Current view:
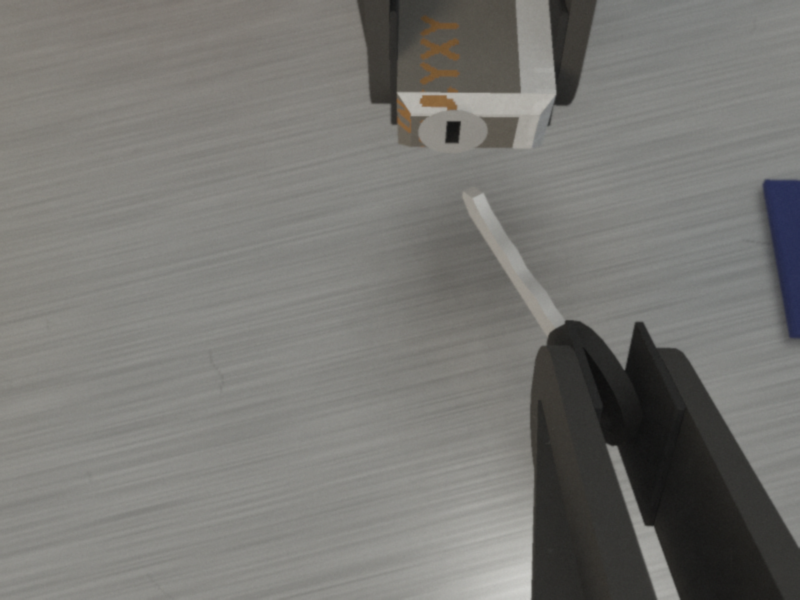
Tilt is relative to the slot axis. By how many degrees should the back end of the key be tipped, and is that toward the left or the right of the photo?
28.8°, toward the left.

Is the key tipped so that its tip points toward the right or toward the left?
Its tip points toward the left.

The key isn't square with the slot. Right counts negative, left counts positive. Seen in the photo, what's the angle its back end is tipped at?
-28.8°

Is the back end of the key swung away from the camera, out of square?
Yes

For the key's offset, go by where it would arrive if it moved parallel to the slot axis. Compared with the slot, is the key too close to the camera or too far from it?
Too far

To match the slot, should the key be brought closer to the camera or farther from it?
Closer

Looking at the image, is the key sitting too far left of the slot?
No

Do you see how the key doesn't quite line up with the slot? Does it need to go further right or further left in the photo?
It needs to go further left.

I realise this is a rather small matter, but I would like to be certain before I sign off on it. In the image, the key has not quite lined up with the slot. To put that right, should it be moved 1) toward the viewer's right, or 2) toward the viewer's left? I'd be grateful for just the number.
2
